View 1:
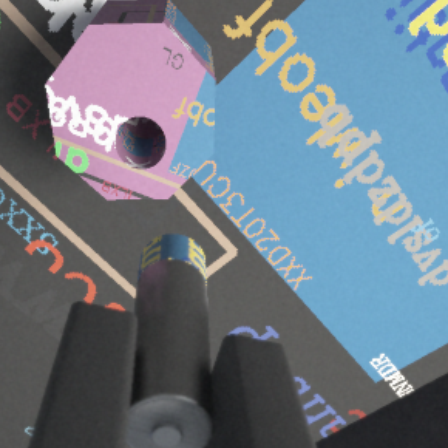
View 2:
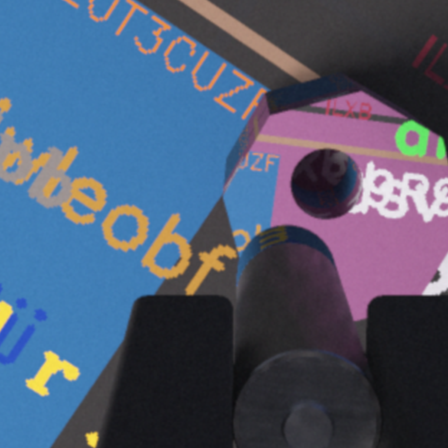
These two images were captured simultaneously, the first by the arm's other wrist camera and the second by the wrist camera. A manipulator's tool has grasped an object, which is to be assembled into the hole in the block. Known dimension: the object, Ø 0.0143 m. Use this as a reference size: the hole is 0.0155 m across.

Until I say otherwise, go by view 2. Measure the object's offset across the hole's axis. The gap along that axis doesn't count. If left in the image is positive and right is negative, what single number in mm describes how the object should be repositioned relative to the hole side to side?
-12 mm
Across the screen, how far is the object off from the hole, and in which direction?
12 mm to the left
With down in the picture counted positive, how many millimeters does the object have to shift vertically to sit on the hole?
1 mm
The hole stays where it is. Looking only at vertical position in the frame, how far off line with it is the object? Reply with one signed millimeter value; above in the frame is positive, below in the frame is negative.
+1 mm
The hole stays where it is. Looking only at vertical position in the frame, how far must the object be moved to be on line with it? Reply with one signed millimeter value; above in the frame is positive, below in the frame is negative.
-1 mm
